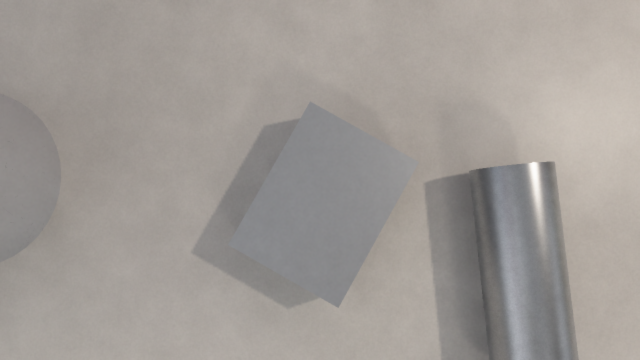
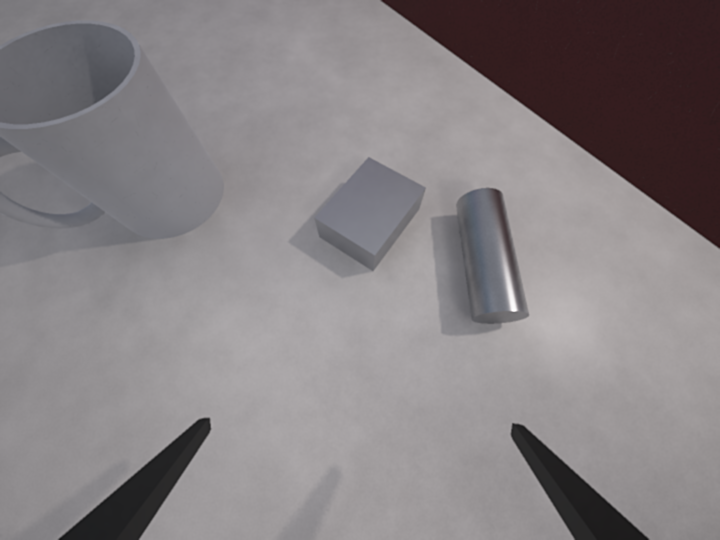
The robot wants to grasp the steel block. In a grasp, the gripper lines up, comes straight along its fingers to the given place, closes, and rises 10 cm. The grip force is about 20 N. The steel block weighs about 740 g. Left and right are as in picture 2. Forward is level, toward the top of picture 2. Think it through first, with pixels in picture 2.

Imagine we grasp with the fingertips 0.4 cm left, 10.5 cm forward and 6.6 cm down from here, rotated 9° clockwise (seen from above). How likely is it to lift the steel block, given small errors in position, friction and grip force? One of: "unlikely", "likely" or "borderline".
Open fingertips: (280, 238) and (432, 262)
Their height above the table: 1.6 cm
Way in: clear.
The fingers overlap it by 1.3 cm from their tips.
They meet a corner or a slope.
That's too steep for friction to hold.
Answer: unlikely
